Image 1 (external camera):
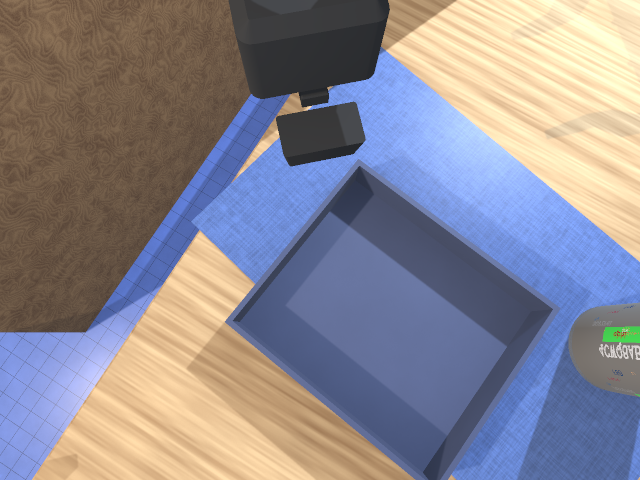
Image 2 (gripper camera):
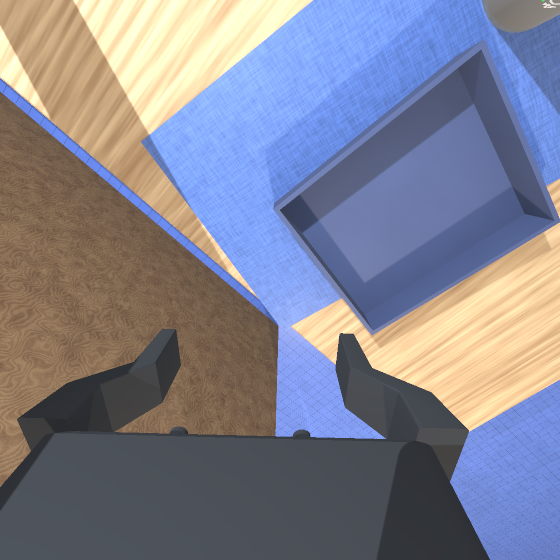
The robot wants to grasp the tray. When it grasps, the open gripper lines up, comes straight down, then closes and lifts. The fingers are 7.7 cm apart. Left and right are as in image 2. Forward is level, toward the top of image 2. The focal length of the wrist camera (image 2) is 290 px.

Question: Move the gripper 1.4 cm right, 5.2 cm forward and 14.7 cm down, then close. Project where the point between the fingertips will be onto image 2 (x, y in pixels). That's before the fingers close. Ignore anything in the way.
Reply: (285, 200)

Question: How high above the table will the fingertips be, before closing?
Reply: 1.9 cm

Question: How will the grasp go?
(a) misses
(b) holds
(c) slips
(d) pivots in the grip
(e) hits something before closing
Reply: b
